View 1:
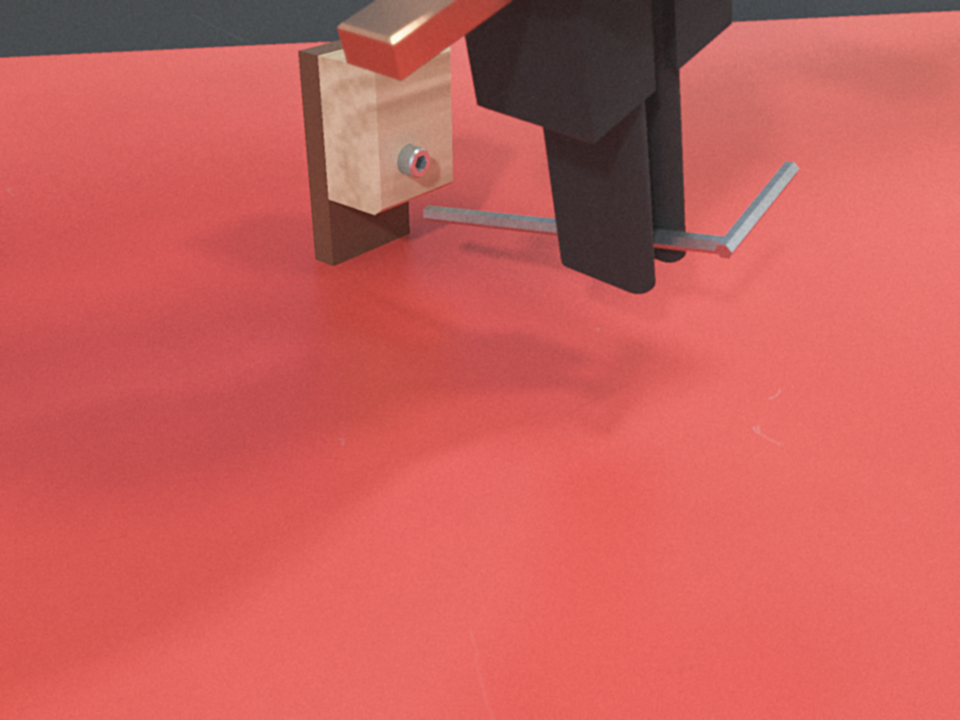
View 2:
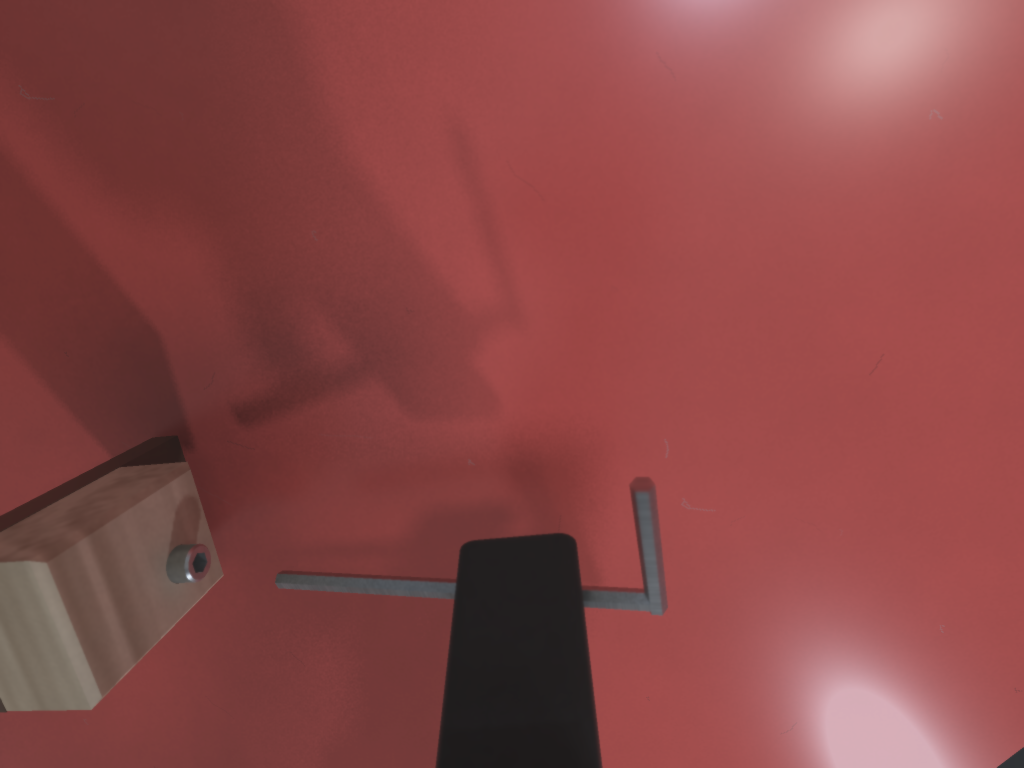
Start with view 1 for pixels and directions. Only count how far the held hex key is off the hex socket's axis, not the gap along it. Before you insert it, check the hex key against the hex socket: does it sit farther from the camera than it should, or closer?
Closer
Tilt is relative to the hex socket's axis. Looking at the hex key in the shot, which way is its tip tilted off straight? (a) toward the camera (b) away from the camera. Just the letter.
b
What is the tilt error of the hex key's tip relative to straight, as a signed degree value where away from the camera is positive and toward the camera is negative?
+3.8°
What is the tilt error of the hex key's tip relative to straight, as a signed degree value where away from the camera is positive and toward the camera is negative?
+3.8°
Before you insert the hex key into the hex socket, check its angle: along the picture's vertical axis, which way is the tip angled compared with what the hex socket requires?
Down
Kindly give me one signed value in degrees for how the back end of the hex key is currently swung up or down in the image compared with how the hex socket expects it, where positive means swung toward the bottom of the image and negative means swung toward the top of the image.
-8.7°
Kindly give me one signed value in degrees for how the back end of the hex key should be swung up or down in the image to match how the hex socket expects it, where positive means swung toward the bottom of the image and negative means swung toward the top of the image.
+8.7°
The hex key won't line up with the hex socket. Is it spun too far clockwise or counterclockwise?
It's spun 17.0° too far counterclockwise.
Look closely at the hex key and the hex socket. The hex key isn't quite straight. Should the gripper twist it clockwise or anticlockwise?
clockwise
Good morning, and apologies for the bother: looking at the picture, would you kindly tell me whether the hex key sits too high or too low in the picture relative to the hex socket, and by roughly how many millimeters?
Too low, by 10 mm
